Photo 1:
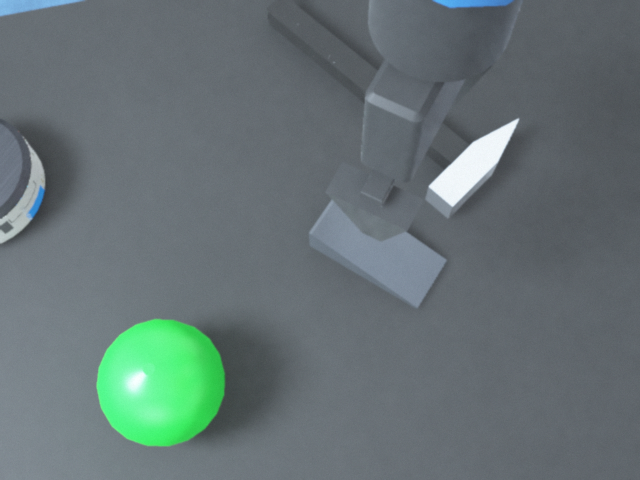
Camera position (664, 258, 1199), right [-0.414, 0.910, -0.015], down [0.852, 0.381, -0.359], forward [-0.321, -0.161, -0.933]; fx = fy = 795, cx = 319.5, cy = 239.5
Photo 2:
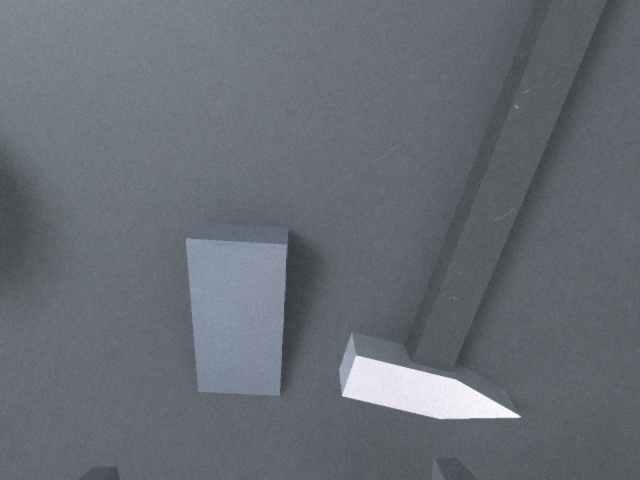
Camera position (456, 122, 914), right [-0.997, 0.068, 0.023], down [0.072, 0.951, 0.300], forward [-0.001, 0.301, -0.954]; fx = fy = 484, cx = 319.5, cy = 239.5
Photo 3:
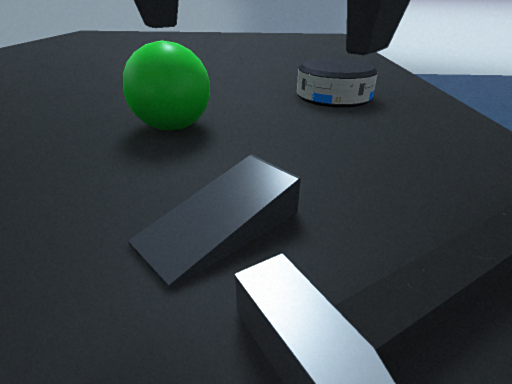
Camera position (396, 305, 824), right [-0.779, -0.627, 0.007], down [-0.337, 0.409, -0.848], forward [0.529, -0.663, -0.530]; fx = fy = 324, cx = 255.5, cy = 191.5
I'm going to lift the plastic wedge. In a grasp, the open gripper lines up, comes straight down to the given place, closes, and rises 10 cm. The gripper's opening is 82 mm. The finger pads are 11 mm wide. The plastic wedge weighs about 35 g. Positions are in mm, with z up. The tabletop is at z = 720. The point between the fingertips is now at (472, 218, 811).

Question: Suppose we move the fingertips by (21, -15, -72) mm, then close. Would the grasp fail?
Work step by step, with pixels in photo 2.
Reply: Open fingertips: (128, 310) and (336, 306)
Their height above the table: 19 mm
Way in: clear.
Between the pads: nothing. They close 2 mm short of it.
Answer: Yes
